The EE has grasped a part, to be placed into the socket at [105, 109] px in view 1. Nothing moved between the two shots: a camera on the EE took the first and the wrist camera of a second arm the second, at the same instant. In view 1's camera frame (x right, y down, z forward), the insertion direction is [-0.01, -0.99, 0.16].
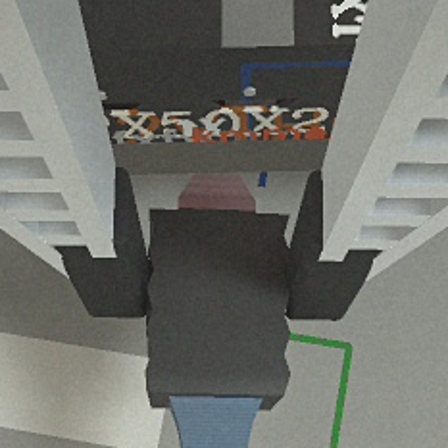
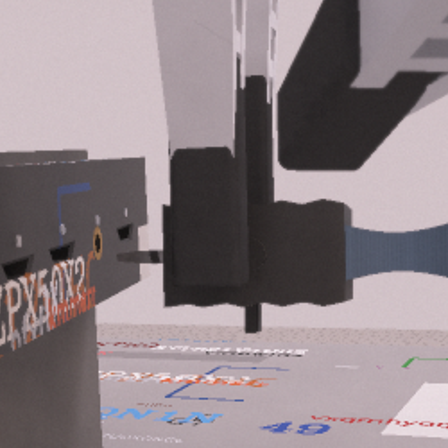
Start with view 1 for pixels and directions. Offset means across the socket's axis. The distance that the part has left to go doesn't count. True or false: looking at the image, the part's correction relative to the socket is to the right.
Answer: False
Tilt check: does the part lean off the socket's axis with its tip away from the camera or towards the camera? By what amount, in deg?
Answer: 0°
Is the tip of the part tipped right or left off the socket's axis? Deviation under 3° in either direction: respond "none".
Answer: none
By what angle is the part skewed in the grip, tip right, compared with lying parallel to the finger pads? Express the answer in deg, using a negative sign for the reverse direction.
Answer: 0
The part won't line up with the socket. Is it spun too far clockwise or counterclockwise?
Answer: It's spun 6° too far clockwise.
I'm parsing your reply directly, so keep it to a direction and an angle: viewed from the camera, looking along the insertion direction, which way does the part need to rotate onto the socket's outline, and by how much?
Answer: counterclockwise 6°
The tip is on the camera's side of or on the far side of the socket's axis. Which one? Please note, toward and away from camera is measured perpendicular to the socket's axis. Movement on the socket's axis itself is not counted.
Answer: camera's side
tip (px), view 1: (216, 175)
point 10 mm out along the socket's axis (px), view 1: (105, 163)
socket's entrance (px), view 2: (19, 270)
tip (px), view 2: (121, 258)
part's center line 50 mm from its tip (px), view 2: (412, 252)
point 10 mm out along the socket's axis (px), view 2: (77, 269)
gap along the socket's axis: 12.6 mm
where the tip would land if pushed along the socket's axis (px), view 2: (53, 259)
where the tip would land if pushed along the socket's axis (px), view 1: (216, 107)
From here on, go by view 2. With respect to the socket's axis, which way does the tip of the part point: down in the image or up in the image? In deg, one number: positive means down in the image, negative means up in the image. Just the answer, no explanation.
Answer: 0
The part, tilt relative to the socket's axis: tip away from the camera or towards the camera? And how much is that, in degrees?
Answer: away, 1°
